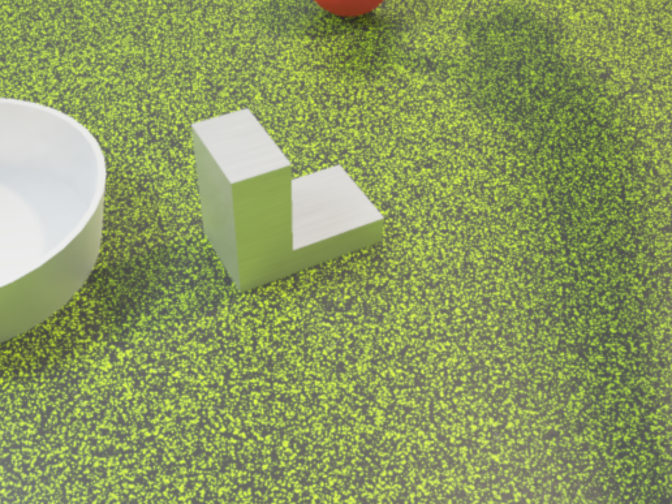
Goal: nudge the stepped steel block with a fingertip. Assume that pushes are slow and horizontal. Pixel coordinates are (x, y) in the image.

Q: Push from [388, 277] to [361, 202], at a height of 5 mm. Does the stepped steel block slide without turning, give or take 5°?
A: No
